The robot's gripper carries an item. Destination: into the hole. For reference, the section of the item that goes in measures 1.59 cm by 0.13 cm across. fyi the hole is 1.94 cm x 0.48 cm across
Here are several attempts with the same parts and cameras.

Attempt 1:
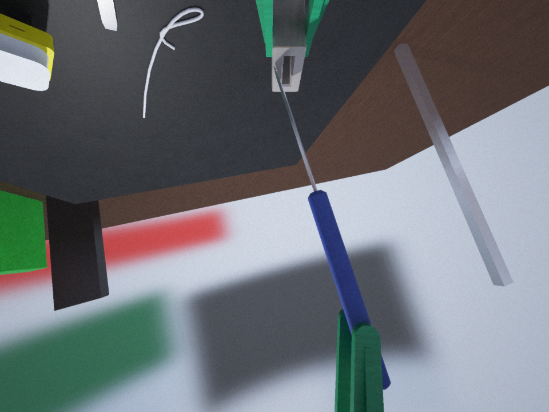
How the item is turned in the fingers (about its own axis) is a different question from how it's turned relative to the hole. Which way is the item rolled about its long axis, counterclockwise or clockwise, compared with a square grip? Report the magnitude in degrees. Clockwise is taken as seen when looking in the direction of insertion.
18 degrees counterclockwise

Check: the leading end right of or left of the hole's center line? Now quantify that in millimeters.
5.6 mm left

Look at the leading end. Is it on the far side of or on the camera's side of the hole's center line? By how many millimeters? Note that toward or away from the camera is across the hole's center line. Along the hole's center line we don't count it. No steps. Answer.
0.7 mm to the camera's side

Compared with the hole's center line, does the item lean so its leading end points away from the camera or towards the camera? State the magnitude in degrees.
2 degrees towards

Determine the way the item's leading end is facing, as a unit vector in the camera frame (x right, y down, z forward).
[-0.28, -0.95, 0.15]

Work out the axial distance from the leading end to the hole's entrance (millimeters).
0.8

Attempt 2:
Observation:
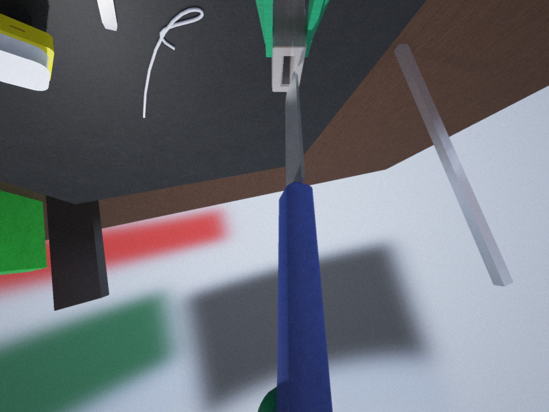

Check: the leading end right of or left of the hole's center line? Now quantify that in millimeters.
1.9 mm right

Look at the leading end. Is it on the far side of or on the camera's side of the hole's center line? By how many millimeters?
3.1 mm to the camera's side

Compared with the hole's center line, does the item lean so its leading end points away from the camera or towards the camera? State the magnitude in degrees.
21 degrees away

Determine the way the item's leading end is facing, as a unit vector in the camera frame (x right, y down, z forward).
[0.03, -0.86, 0.51]

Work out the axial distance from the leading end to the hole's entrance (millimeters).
8.3

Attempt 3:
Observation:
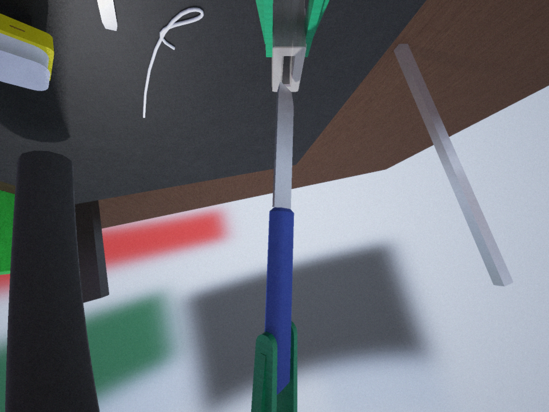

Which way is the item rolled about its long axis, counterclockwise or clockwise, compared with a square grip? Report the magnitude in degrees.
1 degree clockwise

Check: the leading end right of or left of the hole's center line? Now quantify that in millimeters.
0.7 mm left

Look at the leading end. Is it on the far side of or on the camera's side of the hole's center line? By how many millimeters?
5.1 mm to the far side

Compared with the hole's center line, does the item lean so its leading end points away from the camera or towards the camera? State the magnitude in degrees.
3 degrees towards

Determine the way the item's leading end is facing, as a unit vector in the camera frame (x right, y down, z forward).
[0.04, -0.99, 0.11]

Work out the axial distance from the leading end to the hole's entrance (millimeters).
5.0

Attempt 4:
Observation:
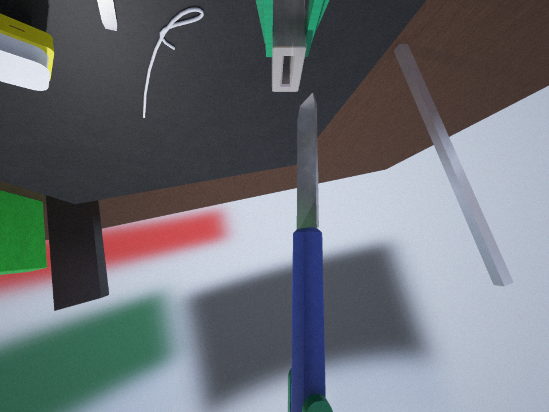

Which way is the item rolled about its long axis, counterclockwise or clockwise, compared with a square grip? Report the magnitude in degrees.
15 degrees clockwise

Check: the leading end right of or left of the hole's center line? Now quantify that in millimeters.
10.1 mm right

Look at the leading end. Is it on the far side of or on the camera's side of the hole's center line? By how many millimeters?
1.6 mm to the far side

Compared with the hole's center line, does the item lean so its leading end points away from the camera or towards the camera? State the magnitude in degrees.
4 degrees away

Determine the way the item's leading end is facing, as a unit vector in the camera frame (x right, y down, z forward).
[0.04, -0.97, 0.23]

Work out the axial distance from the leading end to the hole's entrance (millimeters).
16.3

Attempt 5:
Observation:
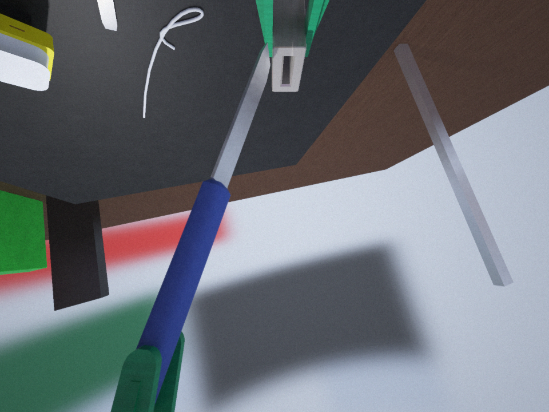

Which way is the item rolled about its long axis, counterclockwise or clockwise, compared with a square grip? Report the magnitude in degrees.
5 degrees counterclockwise

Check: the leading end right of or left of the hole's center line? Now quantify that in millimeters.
9.5 mm left

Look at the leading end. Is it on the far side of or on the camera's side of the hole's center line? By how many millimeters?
13.6 mm to the camera's side

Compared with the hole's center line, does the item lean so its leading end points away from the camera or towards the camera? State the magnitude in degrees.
4 degrees away

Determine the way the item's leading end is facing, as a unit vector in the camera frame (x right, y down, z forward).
[0.29, -0.93, 0.21]

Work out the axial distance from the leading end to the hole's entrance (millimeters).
1.6

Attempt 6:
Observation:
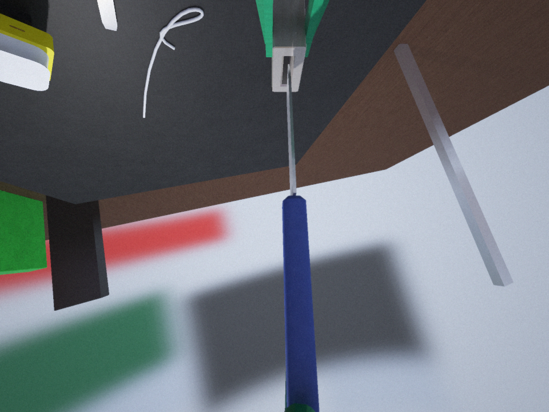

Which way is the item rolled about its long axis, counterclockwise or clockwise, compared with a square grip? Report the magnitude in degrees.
6 degrees clockwise

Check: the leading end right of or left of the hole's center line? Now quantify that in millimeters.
0.5 mm right

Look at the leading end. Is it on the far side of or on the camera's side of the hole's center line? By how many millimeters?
4.8 mm to the camera's side

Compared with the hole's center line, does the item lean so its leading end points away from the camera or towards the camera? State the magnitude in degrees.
9 degrees away

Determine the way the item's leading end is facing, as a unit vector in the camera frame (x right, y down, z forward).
[0.00, -0.95, 0.32]

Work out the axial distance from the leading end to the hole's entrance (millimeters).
5.5

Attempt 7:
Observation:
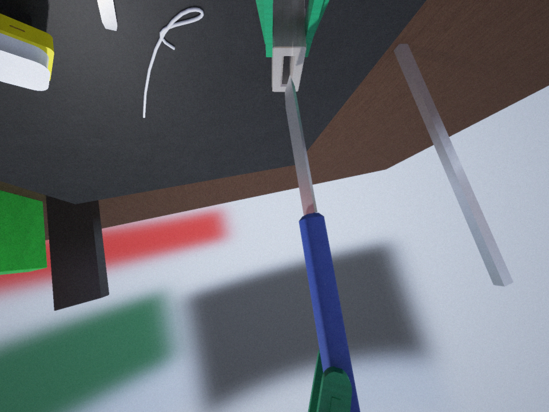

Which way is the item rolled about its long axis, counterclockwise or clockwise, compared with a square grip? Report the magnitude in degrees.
15 degrees clockwise

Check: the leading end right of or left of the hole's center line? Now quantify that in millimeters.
0.2 mm right

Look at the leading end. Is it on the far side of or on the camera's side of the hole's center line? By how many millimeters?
3.9 mm to the camera's side

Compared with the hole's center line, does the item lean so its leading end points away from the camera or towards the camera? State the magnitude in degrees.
0 degrees

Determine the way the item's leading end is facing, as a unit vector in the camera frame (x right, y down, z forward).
[-0.14, -0.97, 0.18]

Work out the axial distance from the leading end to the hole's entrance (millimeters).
10.3

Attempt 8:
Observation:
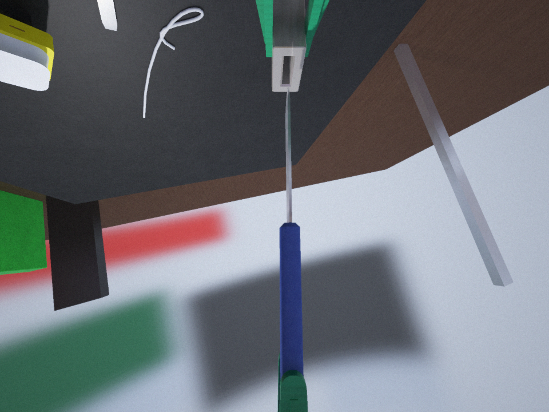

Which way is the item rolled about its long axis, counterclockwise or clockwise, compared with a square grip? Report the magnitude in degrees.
0 degrees

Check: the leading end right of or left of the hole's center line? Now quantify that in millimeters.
0.0 mm

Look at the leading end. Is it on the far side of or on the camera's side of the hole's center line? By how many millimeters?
0.0 mm

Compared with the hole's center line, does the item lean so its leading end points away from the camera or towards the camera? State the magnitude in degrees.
0 degrees

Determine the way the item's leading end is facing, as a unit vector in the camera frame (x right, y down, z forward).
[0.00, -0.99, 0.16]

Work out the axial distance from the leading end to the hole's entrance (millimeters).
13.3
